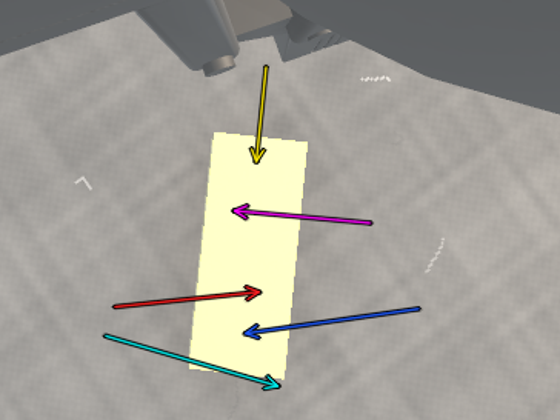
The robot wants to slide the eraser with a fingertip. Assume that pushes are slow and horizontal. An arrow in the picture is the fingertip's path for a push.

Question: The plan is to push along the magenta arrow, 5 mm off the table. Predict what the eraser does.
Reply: It slides, and turns counterclockwise by about 40° (seen from above).
